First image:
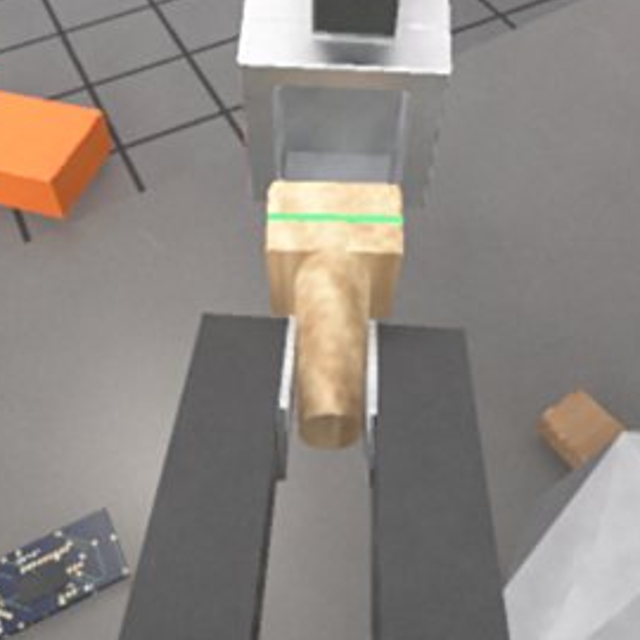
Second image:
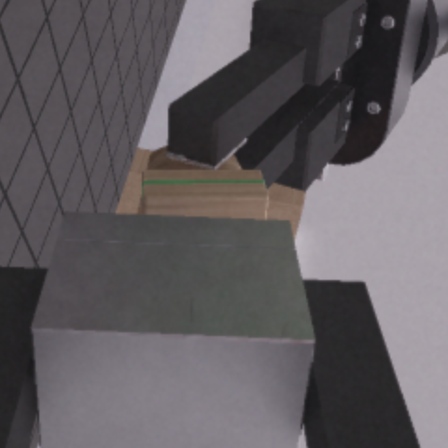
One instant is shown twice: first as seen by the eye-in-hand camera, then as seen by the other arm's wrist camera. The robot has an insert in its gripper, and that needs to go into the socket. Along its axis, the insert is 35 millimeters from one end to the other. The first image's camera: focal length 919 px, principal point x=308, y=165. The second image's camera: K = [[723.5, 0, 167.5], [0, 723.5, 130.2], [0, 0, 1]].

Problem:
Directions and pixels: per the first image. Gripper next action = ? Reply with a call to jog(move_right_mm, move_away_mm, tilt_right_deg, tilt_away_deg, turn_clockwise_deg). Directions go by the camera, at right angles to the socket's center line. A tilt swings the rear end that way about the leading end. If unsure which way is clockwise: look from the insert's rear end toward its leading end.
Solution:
jog(0.6, 6.6, -2, -5, 0)
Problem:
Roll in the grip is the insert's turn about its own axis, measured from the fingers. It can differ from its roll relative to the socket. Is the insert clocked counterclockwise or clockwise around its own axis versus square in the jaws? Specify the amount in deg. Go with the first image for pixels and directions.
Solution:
0°
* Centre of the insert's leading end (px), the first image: x=333, y=221
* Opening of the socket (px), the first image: x=340, y=144
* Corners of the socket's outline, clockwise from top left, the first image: x=277, y=88, x=408, y=94, x=394, y=191, x=281, y=186
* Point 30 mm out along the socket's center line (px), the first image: x=333, y=288
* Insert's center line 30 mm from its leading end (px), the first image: x=330, y=399
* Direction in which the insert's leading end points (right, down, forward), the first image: [0.03, -0.88, 0.48]
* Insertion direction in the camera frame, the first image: [0.06, -0.83, 0.56]
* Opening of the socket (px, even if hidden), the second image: x=174, y=286
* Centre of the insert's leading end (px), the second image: x=204, y=233
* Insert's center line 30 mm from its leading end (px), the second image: x=193, y=167
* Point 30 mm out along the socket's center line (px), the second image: x=177, y=208
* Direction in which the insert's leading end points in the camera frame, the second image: [0.06, 0.47, -0.88]
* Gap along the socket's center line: 21 mm
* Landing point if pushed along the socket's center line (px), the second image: x=206, y=290
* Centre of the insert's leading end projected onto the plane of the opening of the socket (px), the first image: x=338, y=122
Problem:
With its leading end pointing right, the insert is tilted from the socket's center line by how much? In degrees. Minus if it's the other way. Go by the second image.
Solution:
5
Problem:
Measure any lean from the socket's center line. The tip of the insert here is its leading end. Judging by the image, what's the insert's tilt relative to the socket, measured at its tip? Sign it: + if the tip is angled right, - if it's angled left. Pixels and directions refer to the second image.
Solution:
5°
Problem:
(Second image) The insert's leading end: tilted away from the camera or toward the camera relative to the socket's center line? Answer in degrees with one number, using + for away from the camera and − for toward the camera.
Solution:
2
